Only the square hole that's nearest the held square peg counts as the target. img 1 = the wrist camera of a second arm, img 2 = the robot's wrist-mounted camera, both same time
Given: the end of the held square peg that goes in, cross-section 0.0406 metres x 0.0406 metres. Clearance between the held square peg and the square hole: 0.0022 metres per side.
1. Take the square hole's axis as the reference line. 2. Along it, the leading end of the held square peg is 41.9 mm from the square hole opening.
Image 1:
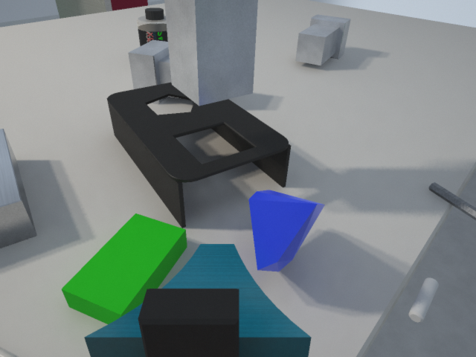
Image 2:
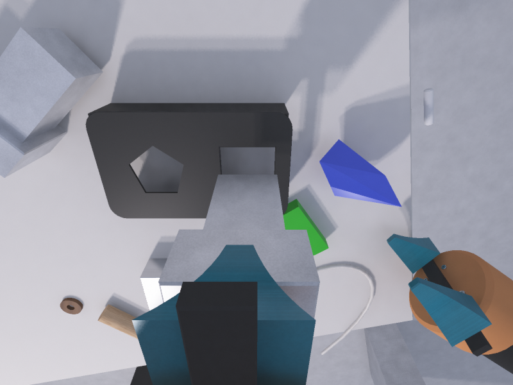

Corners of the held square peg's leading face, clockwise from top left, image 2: [218, 174], [277, 174], [275, 222], [221, 222]
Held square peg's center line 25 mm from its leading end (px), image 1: [210, 51]
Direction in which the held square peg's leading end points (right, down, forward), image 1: [-0.03, 0.81, 0.59]

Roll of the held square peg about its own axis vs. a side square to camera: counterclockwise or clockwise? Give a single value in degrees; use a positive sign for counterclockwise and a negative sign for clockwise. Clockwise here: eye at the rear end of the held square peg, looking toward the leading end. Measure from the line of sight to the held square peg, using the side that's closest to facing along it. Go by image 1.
29
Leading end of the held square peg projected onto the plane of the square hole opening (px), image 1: [212, 142]
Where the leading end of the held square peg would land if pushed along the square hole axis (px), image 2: [249, 174]
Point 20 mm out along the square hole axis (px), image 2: [247, 183]
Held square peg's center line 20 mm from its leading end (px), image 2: [247, 215]

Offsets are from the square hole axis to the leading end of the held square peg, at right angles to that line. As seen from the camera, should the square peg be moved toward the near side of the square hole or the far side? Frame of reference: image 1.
far

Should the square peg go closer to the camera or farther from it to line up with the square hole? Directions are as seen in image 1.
Farther

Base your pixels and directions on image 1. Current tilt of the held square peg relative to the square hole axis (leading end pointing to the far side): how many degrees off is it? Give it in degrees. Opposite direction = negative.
0
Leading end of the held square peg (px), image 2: [248, 199]
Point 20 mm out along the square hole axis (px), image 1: [213, 116]
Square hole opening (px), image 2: [247, 172]
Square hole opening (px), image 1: [213, 140]

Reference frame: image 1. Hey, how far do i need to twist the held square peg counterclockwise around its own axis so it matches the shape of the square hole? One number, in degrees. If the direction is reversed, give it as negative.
0
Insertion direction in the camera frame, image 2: [0.00, -0.48, 0.87]
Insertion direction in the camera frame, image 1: [-0.03, 0.81, 0.59]
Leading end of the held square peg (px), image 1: [211, 88]
